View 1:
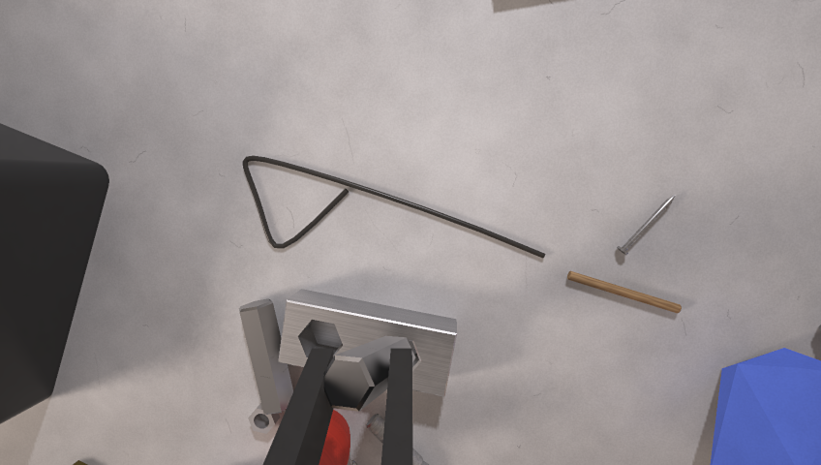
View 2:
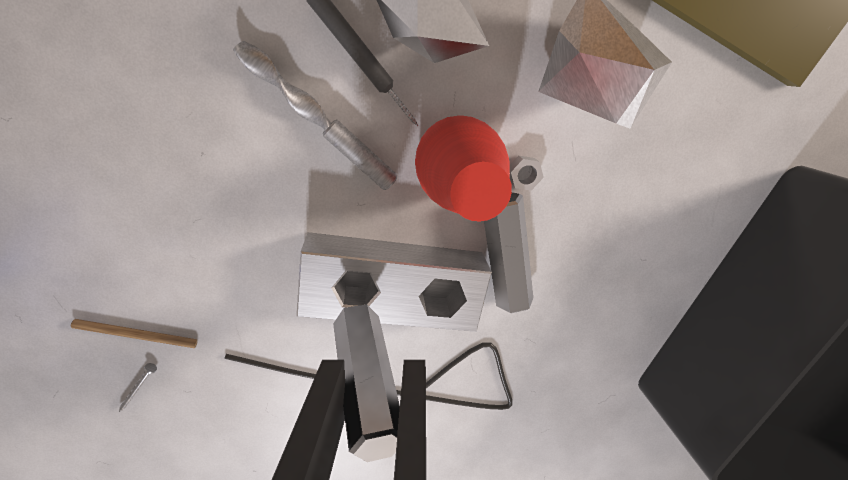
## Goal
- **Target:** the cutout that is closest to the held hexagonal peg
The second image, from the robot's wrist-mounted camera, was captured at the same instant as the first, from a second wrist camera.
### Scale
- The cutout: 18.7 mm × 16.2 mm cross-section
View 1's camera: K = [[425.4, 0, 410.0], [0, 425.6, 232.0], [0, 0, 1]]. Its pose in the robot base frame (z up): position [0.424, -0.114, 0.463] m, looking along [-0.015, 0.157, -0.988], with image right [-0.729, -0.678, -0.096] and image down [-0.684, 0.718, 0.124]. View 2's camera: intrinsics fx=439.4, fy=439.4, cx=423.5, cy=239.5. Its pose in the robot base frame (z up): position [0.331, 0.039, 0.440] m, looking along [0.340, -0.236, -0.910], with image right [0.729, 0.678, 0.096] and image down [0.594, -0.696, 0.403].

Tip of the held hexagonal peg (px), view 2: (356, 317)
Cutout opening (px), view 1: (399, 356)

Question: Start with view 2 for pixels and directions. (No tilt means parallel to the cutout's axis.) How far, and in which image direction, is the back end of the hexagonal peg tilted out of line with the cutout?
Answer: 11° to the right

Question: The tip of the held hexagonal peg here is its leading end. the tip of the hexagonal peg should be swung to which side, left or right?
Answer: right
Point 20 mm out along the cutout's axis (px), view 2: (354, 317)

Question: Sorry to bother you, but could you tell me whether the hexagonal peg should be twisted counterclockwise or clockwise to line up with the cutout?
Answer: Clockwise

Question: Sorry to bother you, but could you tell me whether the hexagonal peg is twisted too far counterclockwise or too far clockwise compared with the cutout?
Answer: Counterclockwise
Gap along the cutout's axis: 11.9 mm
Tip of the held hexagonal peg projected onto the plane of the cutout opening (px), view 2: (357, 302)
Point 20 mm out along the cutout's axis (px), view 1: (393, 376)

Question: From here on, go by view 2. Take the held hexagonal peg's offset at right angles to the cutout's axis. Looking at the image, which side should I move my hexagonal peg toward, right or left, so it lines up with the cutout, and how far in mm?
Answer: Left, 0.8 mm
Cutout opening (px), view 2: (356, 290)
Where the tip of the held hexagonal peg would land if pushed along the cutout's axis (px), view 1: (399, 344)
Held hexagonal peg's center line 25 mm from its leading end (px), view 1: (376, 365)
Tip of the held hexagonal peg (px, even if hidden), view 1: (395, 355)
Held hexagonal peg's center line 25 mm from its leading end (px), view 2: (365, 368)
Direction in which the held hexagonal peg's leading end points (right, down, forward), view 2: [-0.25, -0.60, 0.76]
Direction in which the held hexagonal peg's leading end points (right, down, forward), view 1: [0.25, 0.12, 0.96]

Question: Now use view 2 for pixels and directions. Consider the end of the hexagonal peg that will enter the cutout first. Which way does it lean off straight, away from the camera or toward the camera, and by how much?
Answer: Toward the camera, 13°

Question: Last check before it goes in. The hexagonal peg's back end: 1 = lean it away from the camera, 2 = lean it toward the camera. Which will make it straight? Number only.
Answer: 2

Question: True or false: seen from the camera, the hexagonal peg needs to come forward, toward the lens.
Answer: True

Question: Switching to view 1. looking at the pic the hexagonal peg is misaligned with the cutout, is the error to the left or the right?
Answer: to the left

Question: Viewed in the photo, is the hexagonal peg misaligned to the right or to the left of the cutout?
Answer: Left

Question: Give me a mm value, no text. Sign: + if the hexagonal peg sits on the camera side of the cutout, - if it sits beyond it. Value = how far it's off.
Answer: 5.6

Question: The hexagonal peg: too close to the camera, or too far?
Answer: Too close

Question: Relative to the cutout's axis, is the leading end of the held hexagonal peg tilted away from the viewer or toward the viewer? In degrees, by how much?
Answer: 11° away

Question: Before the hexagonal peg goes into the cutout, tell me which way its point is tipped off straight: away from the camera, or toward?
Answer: Away
